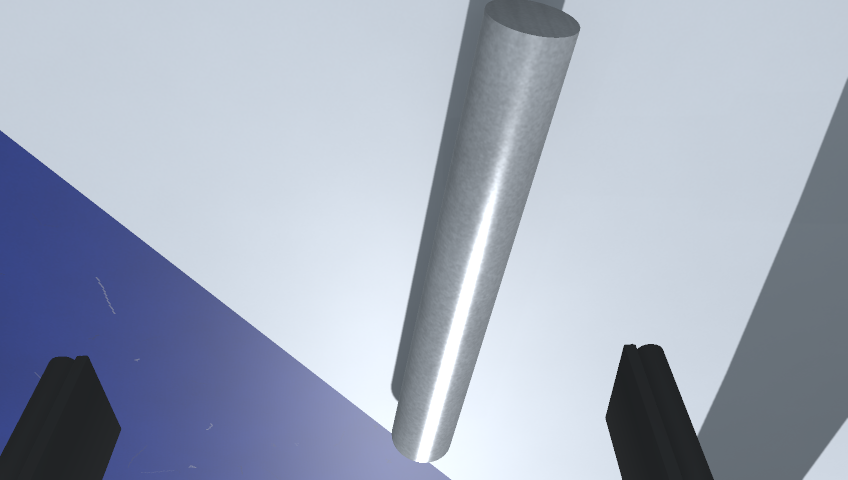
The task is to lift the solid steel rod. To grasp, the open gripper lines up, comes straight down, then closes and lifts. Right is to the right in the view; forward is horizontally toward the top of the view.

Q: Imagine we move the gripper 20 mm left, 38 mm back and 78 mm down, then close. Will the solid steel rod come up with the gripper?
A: No.

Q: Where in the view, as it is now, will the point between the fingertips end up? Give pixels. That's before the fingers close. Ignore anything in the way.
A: (314, 266)

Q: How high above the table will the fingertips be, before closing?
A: 6 mm

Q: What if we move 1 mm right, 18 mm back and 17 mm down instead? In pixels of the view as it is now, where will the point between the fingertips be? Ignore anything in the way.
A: (372, 378)

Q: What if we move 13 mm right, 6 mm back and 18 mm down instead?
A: (427, 337)

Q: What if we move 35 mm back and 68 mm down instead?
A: (378, 281)

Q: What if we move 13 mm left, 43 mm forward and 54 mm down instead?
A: (299, 47)

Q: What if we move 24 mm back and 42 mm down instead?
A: (374, 318)

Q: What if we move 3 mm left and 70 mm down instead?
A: (362, 178)

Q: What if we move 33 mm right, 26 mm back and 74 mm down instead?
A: (489, 242)

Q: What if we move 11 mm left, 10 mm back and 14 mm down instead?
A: (313, 363)
